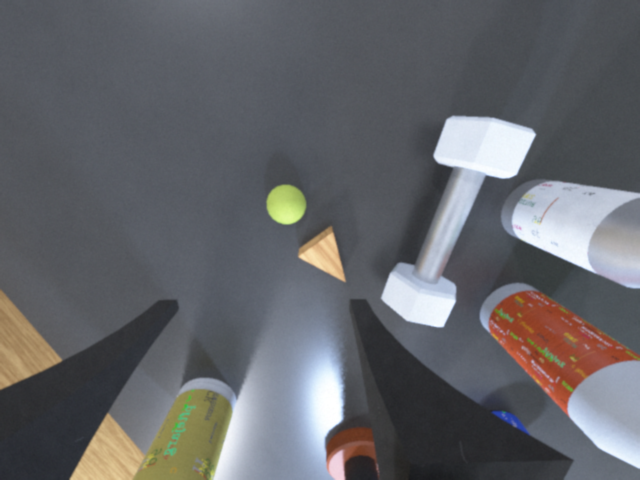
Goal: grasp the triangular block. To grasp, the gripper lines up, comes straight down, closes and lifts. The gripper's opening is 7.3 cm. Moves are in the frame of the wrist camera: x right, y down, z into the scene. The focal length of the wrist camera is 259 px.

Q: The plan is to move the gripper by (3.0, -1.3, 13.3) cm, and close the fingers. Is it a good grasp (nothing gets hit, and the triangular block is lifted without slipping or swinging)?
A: Yes

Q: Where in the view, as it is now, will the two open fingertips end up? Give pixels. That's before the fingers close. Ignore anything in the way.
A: (288, 255) and (365, 255)

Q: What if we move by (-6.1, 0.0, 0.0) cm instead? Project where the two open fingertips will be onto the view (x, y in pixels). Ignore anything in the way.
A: (35, 303) and (208, 303)

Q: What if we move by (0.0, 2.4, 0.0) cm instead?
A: (178, 359) and (349, 357)

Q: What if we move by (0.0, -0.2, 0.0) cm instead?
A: (178, 298) and (349, 297)

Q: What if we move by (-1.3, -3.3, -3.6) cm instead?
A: (63, 218) and (318, 220)

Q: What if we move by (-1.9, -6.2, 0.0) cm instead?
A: (133, 158) and (305, 160)

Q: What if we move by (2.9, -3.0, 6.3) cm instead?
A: (272, 235) and (380, 236)

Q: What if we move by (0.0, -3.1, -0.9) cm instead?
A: (165, 229) and (351, 230)

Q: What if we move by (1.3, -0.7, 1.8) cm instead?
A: (224, 281) and (371, 281)
